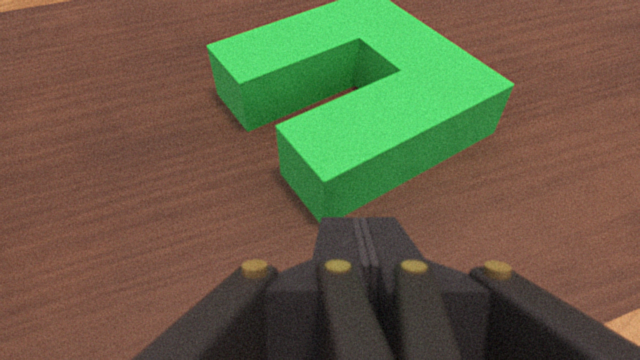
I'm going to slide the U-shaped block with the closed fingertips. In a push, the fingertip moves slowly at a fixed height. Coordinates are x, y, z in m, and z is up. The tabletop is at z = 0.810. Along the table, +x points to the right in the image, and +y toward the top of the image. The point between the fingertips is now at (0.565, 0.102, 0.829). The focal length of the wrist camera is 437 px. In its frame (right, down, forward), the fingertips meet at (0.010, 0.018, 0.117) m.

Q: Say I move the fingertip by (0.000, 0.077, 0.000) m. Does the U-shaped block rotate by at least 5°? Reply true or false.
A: true

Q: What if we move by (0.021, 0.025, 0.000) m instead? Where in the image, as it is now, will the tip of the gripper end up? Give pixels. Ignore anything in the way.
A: (423, 177)

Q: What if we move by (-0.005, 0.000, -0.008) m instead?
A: (337, 262)
